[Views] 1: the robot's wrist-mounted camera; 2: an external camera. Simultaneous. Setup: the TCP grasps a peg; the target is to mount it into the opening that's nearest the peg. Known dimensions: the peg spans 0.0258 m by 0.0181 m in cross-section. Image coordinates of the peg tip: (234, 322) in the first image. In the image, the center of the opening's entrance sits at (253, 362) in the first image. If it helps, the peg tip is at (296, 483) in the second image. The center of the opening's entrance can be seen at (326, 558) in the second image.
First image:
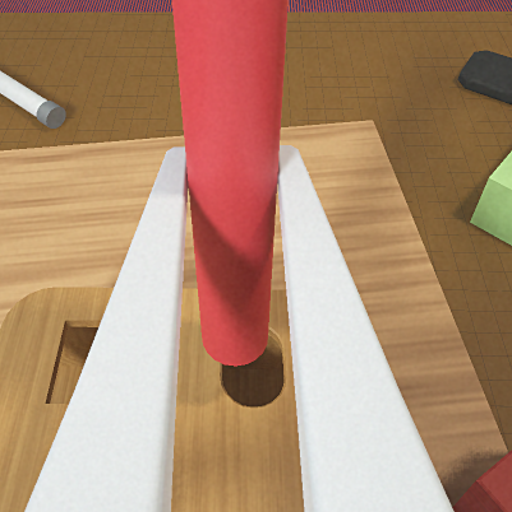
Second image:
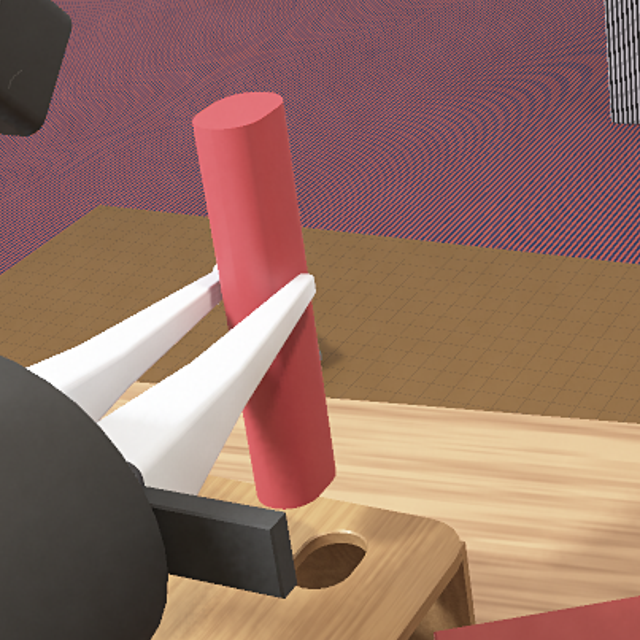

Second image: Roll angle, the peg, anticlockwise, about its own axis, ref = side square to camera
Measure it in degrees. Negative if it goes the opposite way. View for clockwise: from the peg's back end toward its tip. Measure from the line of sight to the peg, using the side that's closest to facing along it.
-33
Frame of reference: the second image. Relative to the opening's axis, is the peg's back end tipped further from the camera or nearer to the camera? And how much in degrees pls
further, 1 degree
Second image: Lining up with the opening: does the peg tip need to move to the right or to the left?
right
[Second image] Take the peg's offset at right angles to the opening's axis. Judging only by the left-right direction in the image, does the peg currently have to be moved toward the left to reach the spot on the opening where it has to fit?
No
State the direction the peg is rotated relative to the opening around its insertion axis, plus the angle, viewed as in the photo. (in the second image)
counterclockwise, 2°
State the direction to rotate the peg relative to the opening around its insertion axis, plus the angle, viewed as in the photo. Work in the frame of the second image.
clockwise, 2°
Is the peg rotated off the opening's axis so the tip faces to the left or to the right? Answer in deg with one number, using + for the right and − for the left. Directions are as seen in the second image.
-1
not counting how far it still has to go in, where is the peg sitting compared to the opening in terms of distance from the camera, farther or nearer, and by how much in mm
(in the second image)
farther, 2.9 mm
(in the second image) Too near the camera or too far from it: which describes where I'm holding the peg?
Too far from it.
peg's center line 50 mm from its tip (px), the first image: (233, 199)
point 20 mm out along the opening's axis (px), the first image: (253, 330)
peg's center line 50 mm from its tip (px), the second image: (271, 320)
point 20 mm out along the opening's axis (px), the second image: (316, 500)
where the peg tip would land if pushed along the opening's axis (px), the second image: (310, 555)
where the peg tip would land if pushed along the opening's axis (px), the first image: (235, 363)
